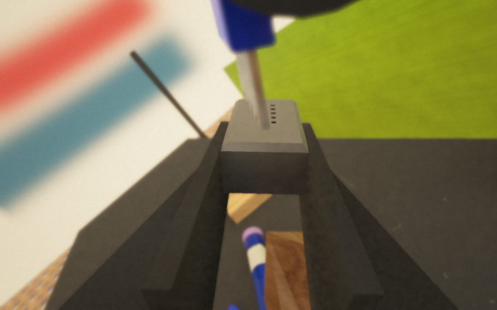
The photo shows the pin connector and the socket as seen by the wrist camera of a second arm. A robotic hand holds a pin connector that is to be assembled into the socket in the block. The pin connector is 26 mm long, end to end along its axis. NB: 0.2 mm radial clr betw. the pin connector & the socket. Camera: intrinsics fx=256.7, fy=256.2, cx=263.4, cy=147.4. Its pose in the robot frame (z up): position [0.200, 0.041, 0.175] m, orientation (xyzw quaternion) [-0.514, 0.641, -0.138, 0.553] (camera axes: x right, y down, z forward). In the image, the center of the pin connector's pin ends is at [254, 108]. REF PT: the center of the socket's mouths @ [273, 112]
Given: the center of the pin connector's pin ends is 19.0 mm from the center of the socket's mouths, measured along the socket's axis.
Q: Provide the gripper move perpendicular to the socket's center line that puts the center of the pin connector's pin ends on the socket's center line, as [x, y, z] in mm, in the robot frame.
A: [43.6, 1.1, 0.8]

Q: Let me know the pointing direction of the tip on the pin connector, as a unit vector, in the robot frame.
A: [0.01, 0.43, -0.90]

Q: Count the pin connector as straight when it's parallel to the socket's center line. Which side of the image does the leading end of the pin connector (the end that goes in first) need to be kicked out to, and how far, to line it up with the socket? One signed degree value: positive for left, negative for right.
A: 10°

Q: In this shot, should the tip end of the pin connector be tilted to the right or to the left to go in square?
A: It should be tilted to the left.

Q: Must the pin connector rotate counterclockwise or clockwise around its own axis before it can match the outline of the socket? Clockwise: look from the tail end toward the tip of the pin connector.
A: clockwise

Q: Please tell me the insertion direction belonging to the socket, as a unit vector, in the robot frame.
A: [0.00, 0.58, -0.81]

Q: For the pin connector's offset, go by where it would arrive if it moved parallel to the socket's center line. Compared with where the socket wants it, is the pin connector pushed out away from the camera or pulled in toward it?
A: Pulled in

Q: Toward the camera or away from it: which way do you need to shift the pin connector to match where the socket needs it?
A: Away

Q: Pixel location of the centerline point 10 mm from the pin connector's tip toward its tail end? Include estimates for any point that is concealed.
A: [239, 33]

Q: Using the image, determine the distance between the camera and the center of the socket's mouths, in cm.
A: 8.5 cm

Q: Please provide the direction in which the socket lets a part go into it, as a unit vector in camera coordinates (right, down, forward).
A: [-0.01, 0.86, 0.51]

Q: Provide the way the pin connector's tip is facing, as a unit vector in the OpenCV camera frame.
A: [0.17, 0.85, 0.50]

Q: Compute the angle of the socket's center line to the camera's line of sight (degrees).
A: 67°

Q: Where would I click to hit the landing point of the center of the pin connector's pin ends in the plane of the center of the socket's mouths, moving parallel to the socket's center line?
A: [254, 207]

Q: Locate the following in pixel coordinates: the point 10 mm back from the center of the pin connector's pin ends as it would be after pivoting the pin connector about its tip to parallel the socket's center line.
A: [254, 32]

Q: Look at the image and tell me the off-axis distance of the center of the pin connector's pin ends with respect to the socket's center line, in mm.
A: 43.6 mm
